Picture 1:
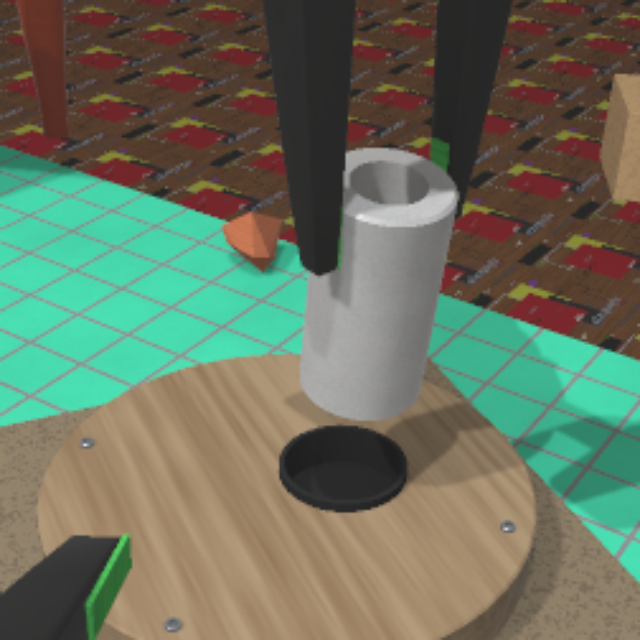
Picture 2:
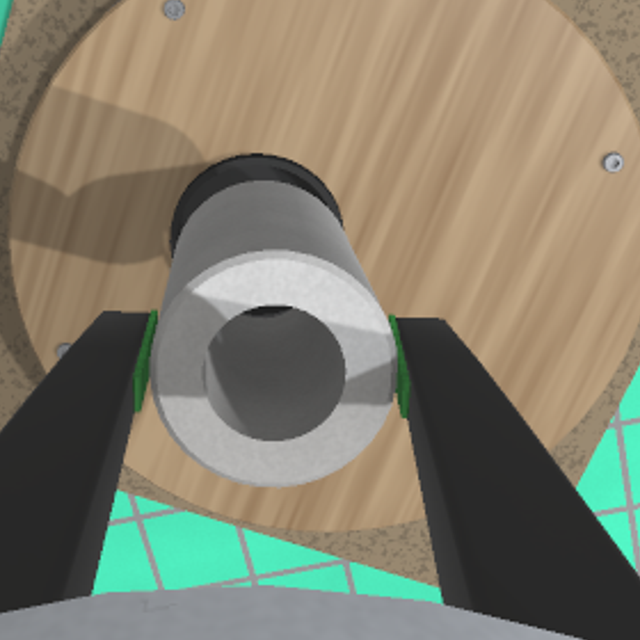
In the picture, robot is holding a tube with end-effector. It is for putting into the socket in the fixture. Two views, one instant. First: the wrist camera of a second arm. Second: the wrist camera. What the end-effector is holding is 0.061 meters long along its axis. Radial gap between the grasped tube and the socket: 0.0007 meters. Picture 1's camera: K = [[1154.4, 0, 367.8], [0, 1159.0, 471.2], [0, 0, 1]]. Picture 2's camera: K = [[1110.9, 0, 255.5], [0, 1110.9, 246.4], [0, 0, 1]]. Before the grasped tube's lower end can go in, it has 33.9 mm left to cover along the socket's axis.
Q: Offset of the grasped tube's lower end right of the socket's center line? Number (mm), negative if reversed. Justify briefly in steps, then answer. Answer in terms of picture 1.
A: Leading end at (360, 378), socket at (343, 462)
Gap along the axis ≈ 33.9 mm
Pushed straight in, it lands at (355, 476)
Its miss has a component of 12.6 px right
Scale that way ≈ 3.4 px/mm
Offset = 12.6 / 3.4 = 3.7 mm
Final answer: 3.7

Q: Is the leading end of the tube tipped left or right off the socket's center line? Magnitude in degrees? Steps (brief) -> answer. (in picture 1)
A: Leading end at (360, 378)
50 mm back along its center line: (383, 223)
If it were straight, that would be at (368, 208)
The difference has a component of 14.7 px right
At about 4.07 px/mm, that's 14.7 / 4.07 = 3.6 mm
Its tail end leans asin(3.6 / 50) = 4° that way, so its leading end points left
Final answer: left, 4°

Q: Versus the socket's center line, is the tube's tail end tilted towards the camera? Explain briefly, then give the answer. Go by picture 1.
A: If it were straight, the tube would be seen about 57° from end-on
It's seen about 49° from end-on
Its tail end leans 57 - 49 = 8° towards the camera, so its leading end points away from the camera
Final answer: yes

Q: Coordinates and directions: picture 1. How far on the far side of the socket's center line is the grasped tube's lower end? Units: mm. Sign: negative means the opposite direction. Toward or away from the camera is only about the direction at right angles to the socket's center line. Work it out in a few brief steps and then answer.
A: Picture 1: leading end at (360, 378), socket at (343, 462)
Picture 2: leading end at (262, 268), socket at (256, 241)
Let g be the gap along the axis, d the offset away from picture 1's camera, and s the offset to the right in picture 1
s ≈ 3.7 mm
In picture 1 it looks 23.2 mm out along the axis: 0.79 g + 0.61 d = 23.2
In picture 2 it looks 1.4 mm across the axis (right is positive): -0.67 d - 0.74 s = 1.4
Solving: g = 34.1 mm, d = -6.2 mm
Final answer: -6.2
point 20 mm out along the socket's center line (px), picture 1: (345, 407)
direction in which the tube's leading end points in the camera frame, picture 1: [-0.12, 0.70, 0.71]
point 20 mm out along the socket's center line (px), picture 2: (254, 275)
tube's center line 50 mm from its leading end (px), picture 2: (271, 349)
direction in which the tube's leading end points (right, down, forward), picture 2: [-0.02, -0.21, 0.98]
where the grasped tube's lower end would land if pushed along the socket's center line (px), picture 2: (265, 211)

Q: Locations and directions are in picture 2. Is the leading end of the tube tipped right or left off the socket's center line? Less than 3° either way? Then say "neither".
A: neither

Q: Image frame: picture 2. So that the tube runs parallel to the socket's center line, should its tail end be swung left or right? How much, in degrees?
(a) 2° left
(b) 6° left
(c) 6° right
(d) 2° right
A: a

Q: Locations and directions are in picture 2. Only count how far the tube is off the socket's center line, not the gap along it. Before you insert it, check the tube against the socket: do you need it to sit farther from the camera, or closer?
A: Farther
